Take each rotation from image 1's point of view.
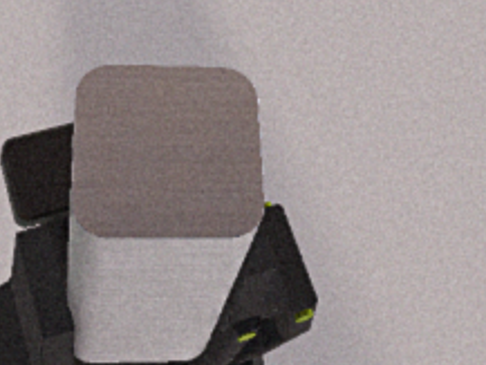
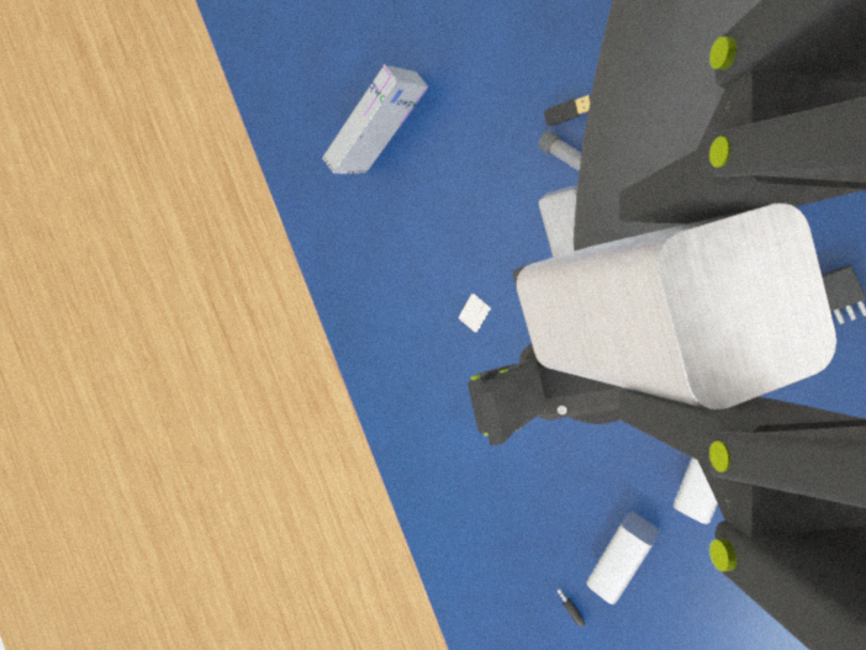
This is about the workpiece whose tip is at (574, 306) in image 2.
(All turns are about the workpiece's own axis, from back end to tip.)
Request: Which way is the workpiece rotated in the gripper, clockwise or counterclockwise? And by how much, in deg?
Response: clockwise, 17°
